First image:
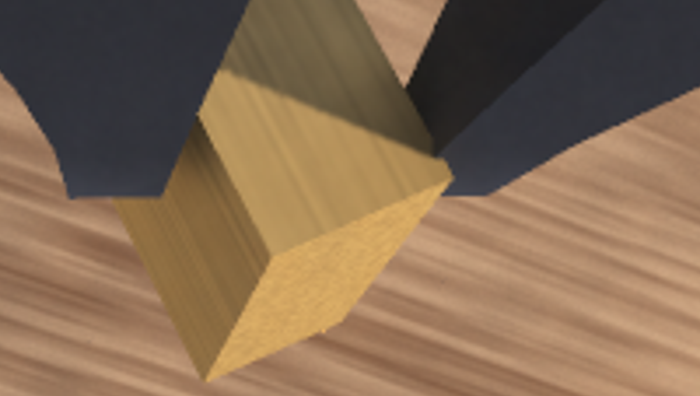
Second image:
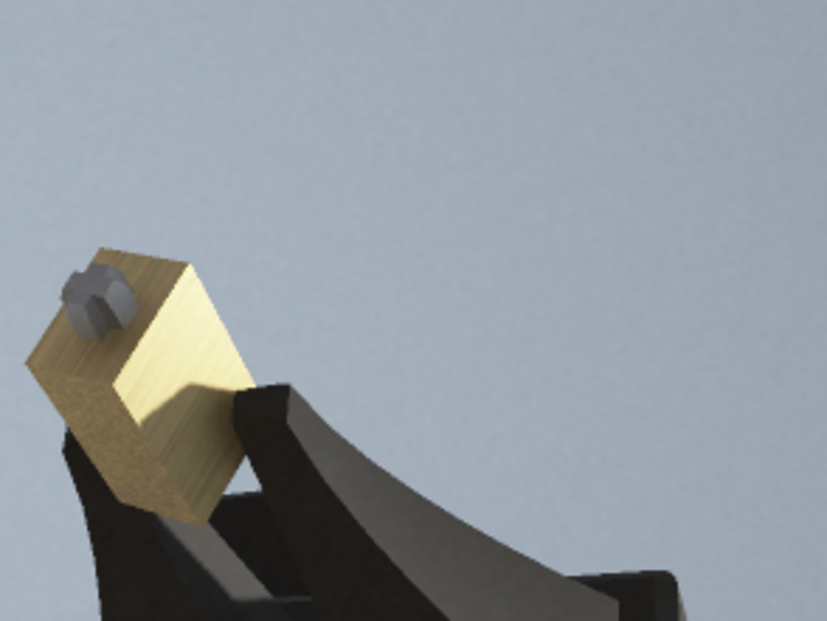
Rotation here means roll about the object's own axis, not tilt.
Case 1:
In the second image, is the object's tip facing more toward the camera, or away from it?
Toward
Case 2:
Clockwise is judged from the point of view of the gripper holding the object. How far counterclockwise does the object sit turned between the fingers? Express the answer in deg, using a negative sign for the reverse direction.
+24
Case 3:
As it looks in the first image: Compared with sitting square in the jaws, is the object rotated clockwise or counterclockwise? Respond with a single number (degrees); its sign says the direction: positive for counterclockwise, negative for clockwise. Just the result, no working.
+24
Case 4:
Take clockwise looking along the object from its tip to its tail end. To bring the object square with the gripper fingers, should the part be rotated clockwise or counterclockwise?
Counterclockwise
